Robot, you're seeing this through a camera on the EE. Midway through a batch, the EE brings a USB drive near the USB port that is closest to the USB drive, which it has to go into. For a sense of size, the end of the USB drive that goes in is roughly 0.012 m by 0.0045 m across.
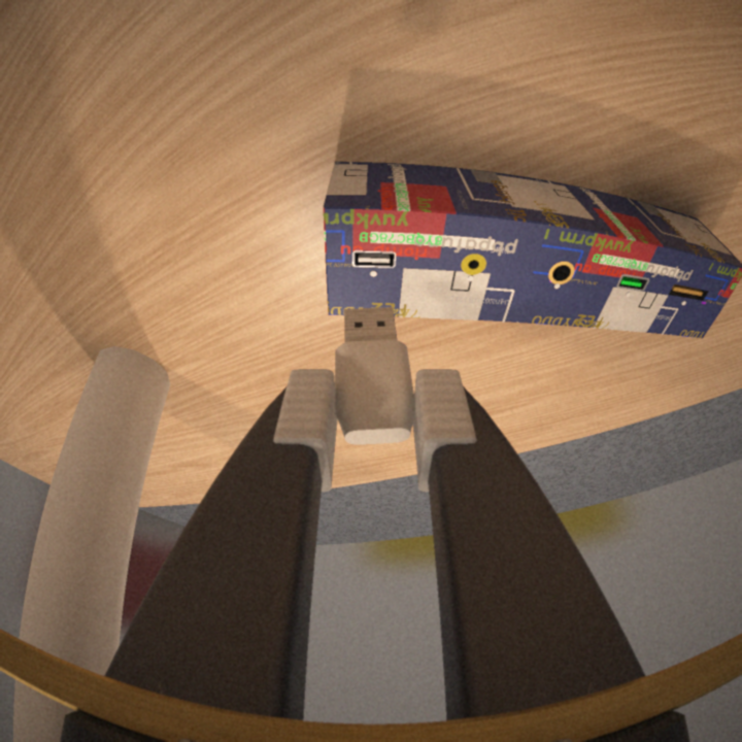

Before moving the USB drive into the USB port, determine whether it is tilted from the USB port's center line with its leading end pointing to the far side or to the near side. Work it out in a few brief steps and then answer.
If it were straight, the USB drive would be seen about 41° from end-on
It's seen about 45° from end-on
Its back end leans 45 - 41 = 4° to the far side, so its leading end points to the near side
So: near side
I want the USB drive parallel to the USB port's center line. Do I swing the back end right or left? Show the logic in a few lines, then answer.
Leading end at (368, 313)
30 mm back along its center line: (376, 419)
If it were straight, that would be at (366, 413)
The difference has a component of 9.6 px right
At about 5.01 px/mm, that's 9.6 / 5.01 = 1.9 mm
Its back end leans asin(1.9 / 30) = 4° that way, so its leading end points left
So: left
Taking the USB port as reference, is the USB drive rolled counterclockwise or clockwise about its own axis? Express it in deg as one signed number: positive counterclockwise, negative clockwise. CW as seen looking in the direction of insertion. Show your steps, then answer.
Across its leading end, its midline runs from (344, 315) to (392, 312)
Matched to the USB port, that would run from (344, 314) to (392, 313)
So it's rolled about 2° counterclockwise
So: 2
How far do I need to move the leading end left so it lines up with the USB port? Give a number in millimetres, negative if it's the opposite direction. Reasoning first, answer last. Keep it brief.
Leading end at (368, 313), USB port at (374, 259)
Gap along the axis ≈ 30.7 mm
Pushed straight in, it lands at (369, 249)
Its miss has a component of 4.5 px left
Scale that way ≈ 3.24 px/mm
Offset = 4.5 / 3.24 = 1.4 mm
So: -1.4
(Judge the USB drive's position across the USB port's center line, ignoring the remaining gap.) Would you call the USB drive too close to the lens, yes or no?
Yes
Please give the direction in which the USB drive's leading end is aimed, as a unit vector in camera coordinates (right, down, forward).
[-0.06, -0.80, 0.60]
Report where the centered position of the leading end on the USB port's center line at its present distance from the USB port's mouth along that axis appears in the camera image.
(373, 324)
